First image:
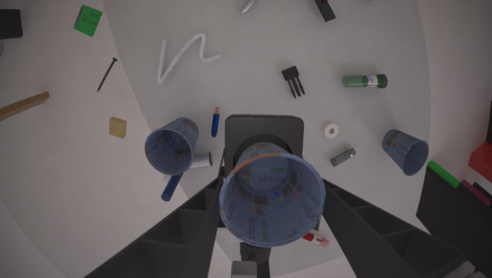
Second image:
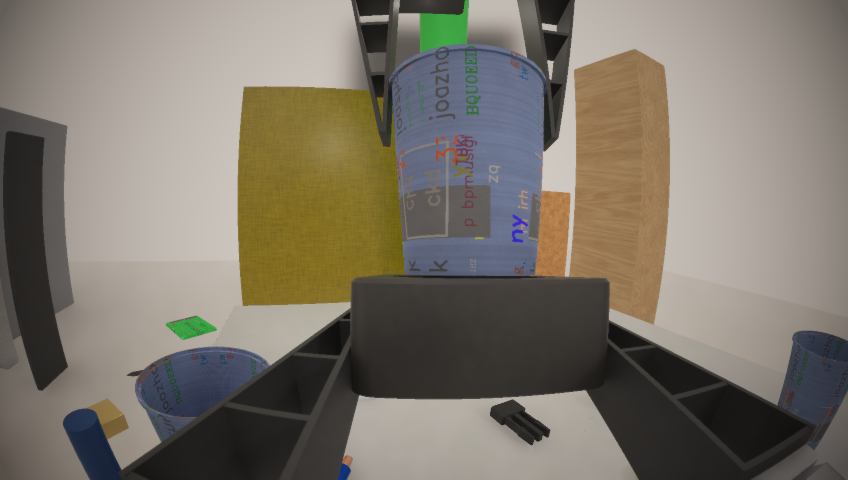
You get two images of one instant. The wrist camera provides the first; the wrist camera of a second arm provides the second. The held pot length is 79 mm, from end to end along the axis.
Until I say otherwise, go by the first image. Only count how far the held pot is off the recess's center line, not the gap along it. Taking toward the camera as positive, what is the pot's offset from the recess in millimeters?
-3 mm
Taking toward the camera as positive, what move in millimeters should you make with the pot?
3 mm
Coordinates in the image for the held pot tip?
[263, 167]
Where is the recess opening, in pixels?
[263, 164]
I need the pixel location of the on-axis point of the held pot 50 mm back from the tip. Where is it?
[269, 187]
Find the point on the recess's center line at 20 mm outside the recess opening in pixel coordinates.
[265, 170]
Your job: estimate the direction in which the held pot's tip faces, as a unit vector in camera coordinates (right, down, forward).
[0.00, -0.18, 0.98]
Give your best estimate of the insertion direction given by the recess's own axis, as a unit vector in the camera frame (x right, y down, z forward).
[0.00, -0.18, 0.98]
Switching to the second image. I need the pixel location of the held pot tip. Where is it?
[470, 274]
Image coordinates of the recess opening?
[468, 276]
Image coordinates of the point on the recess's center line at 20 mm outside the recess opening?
[469, 226]
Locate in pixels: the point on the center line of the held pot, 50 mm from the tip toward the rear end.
[469, 151]
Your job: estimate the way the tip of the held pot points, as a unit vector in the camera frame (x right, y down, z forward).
[-0.01, 1.00, -0.09]
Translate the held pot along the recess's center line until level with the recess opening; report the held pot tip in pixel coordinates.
[470, 276]
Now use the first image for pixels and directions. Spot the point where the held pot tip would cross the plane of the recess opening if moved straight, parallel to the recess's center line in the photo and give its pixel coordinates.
[263, 166]
